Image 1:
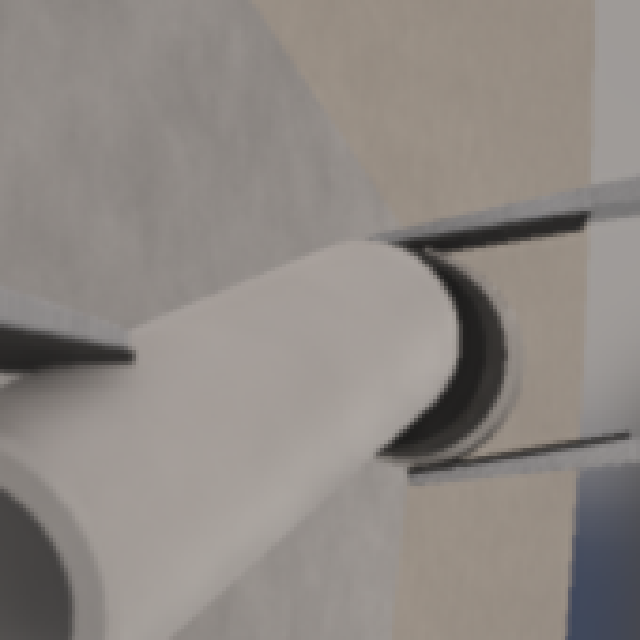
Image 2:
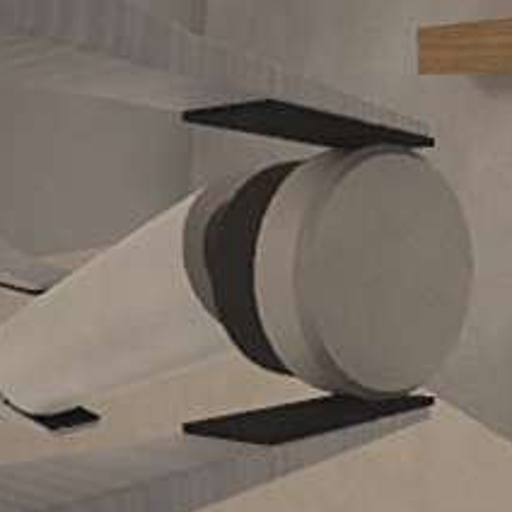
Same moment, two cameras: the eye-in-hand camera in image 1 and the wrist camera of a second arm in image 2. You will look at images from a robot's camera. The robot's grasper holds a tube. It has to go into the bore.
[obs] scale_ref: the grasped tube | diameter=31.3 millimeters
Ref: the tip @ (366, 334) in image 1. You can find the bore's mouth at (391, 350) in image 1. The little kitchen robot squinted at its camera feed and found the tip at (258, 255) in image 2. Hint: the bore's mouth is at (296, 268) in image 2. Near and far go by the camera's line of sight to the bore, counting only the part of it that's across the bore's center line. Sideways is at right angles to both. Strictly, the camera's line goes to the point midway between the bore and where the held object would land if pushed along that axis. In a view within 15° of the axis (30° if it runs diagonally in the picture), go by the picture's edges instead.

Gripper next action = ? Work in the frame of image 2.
Swing the tube's rear end 15° toward the top of the picture and 5° toward the viewer, pivoting on its tip. Move the tube 2 mm toward the bottom of the picture and 1 mm toward the viewer. Then push it straight in.
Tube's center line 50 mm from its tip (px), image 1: (255, 403)
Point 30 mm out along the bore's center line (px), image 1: (342, 334)
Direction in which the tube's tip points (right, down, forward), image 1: [0.38, -0.32, 0.87]
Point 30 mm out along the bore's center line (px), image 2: (198, 264)
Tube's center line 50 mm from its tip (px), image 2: (142, 311)
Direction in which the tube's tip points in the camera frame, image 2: [0.72, -0.24, -0.66]
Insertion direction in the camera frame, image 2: [0.79, 0.03, -0.61]
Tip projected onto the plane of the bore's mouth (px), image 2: (300, 256)
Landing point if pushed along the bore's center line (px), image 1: (384, 340)
